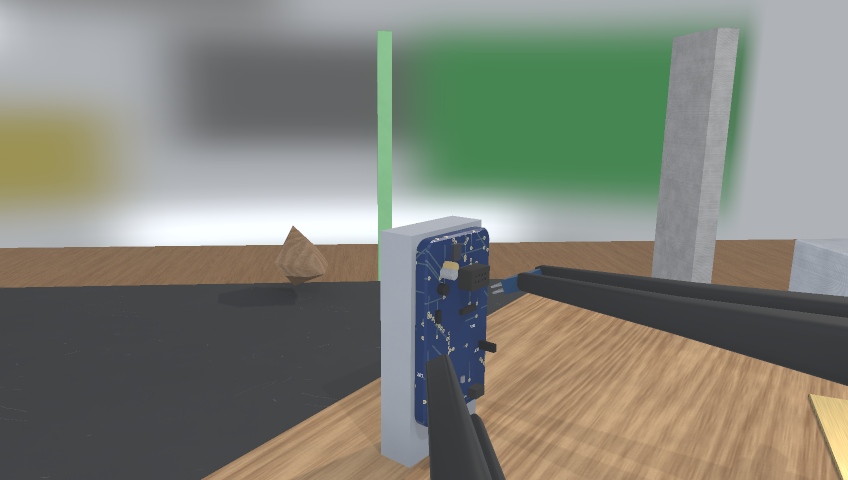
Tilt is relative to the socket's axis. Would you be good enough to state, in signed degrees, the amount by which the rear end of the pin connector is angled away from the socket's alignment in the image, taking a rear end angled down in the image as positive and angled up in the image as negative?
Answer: -22.5°

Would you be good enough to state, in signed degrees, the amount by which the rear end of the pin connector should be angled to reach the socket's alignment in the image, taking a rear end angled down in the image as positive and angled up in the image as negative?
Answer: +22.5°

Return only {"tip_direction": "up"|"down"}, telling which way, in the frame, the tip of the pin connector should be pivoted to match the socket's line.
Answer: {"tip_direction": "up"}

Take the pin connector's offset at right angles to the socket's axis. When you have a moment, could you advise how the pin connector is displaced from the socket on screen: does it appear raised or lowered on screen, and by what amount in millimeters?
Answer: Lowered, 2.7 mm

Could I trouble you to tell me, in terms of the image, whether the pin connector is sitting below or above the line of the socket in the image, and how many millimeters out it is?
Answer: Below, 2.7 mm
